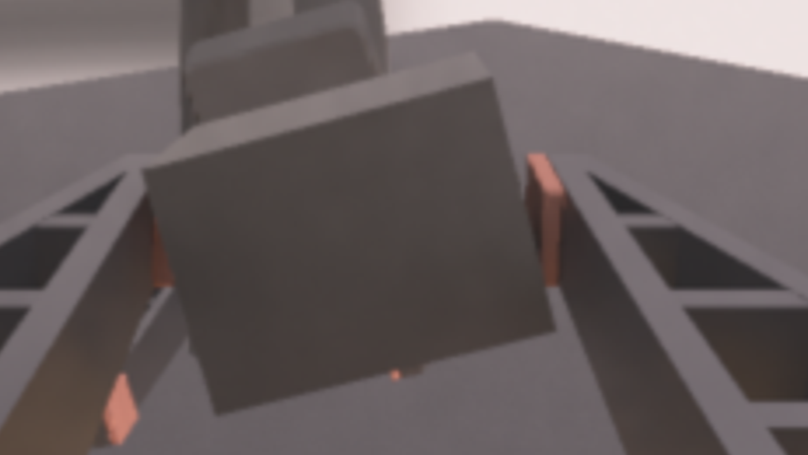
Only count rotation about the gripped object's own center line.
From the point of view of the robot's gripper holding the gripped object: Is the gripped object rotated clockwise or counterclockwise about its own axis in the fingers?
Counterclockwise
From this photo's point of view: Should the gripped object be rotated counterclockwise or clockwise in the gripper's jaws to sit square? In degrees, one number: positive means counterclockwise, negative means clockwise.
-15
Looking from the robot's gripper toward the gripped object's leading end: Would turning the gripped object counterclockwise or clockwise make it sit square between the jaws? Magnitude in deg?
15° clockwise
